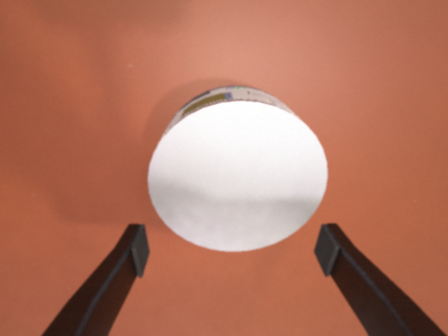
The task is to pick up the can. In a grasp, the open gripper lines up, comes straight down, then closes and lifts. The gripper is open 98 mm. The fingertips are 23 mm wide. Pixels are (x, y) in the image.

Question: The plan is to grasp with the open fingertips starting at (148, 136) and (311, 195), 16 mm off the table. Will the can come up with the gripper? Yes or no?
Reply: Yes
